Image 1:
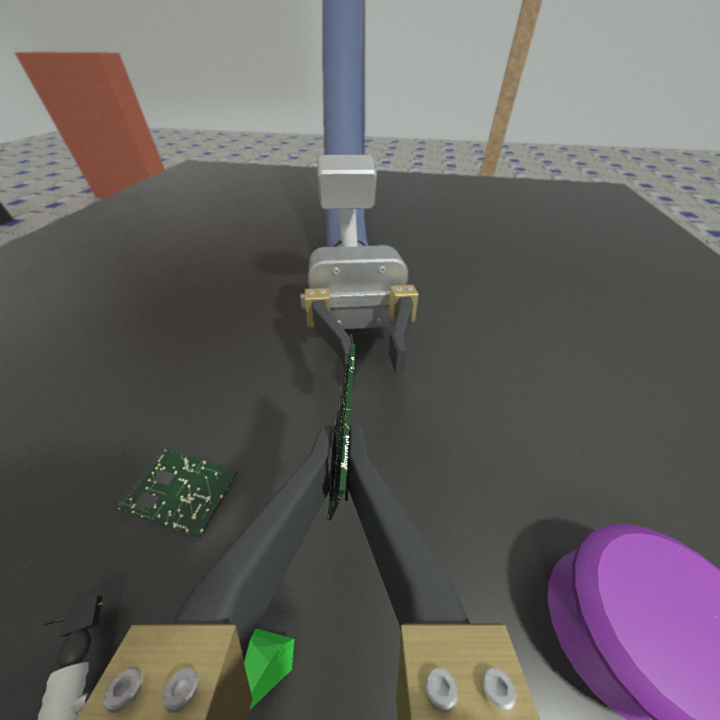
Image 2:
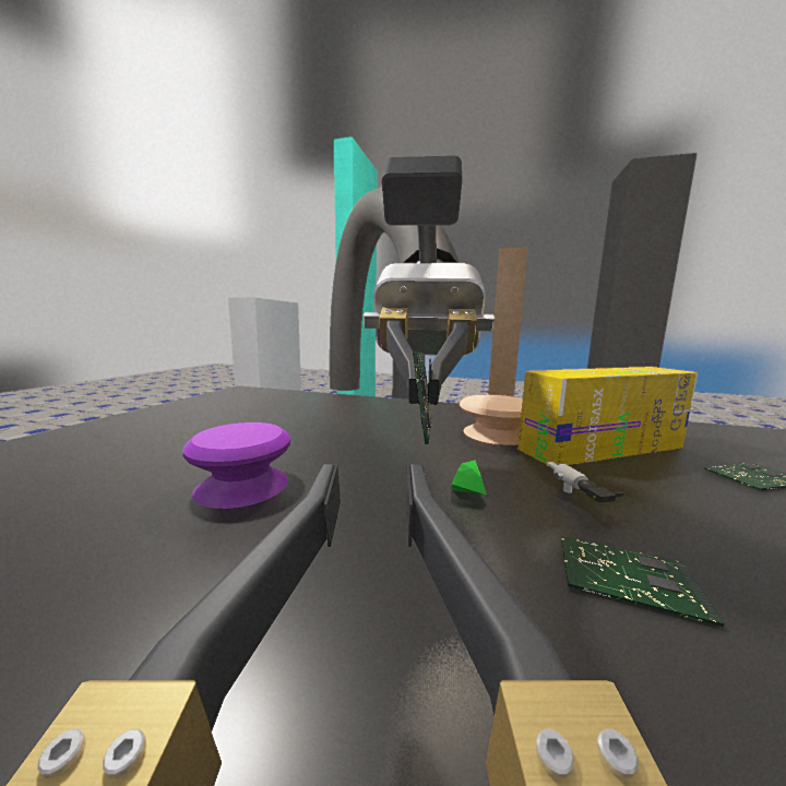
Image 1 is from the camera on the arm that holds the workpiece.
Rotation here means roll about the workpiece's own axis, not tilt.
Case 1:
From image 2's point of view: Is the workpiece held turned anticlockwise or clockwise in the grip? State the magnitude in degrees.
Anticlockwise, 10 degrees

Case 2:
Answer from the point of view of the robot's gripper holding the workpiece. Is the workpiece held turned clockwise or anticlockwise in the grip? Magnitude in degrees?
Clockwise, 10 degrees

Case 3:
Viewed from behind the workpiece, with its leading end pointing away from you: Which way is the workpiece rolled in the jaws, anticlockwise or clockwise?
Clockwise

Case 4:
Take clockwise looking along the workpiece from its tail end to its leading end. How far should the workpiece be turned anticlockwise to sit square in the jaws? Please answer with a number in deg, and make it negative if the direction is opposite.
10
